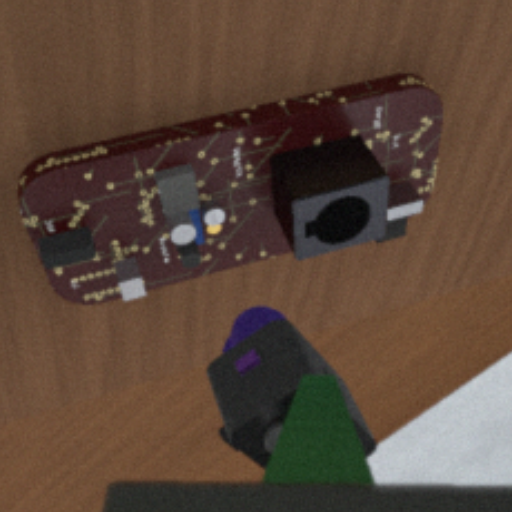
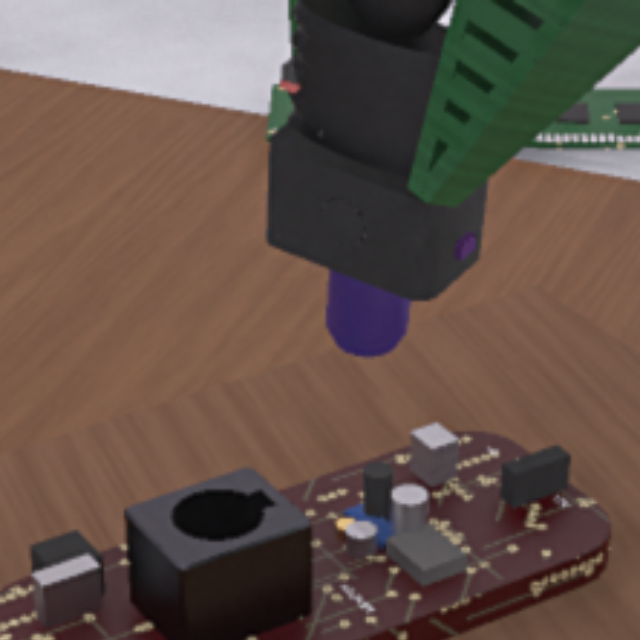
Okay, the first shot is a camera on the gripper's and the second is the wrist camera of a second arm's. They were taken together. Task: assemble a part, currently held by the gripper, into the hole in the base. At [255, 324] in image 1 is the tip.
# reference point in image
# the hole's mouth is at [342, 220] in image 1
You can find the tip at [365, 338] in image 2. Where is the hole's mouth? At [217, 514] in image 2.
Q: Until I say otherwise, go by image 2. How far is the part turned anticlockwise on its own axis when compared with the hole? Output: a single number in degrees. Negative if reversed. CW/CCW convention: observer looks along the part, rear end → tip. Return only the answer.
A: +26

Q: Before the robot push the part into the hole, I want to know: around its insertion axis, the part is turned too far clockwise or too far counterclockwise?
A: Too far counterclockwise

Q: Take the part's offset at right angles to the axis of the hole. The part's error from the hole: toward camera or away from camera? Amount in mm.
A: Away from camera, 14 mm.

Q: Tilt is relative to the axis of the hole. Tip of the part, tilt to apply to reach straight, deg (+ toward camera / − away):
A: 5°

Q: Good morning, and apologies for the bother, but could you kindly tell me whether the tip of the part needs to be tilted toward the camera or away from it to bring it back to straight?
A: Toward
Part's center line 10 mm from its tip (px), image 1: [271, 361]
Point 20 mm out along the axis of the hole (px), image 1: [380, 286]
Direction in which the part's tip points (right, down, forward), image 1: [-0.33, -0.64, 0.69]
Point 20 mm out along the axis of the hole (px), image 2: [213, 387]
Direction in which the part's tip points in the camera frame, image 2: [-0.05, 0.73, 0.69]
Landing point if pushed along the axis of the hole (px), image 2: [364, 458]
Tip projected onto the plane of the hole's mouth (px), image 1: [227, 255]

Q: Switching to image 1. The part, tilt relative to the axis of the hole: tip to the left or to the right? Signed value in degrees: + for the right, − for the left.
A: -2

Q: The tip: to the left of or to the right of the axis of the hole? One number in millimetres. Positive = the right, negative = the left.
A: -24
